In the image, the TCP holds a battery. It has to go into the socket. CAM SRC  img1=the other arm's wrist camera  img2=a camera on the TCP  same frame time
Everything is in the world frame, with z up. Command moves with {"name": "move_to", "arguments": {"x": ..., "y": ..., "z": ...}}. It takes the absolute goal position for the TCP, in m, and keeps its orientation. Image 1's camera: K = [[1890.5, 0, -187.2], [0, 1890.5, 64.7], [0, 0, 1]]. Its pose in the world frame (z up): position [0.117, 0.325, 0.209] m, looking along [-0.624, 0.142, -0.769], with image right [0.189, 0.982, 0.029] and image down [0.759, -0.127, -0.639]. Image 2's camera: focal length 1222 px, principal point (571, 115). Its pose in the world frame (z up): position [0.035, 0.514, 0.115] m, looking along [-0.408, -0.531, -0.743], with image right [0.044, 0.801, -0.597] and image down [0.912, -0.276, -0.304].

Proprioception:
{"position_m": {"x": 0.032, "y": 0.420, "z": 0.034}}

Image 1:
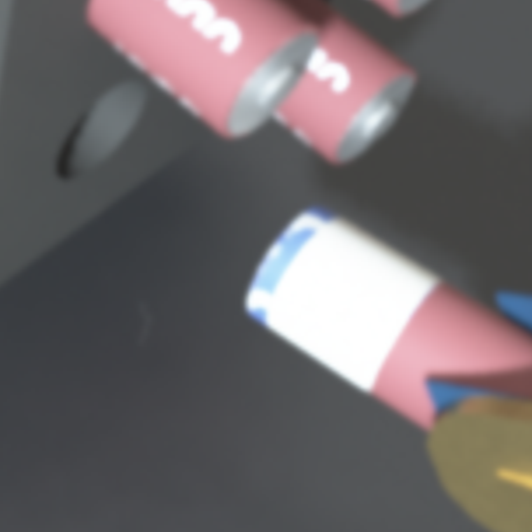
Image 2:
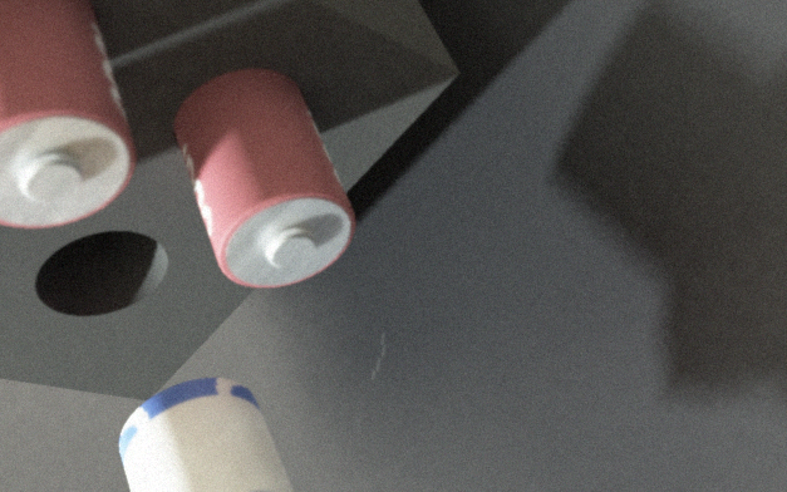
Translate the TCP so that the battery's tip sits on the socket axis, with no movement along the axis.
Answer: {"name": "move_to", "arguments": {"x": 0.034, "y": 0.416, "z": 0.036}}
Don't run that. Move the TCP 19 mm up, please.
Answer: {"name": "move_to", "arguments": {"x": 0.032, "y": 0.420, "z": 0.053}}
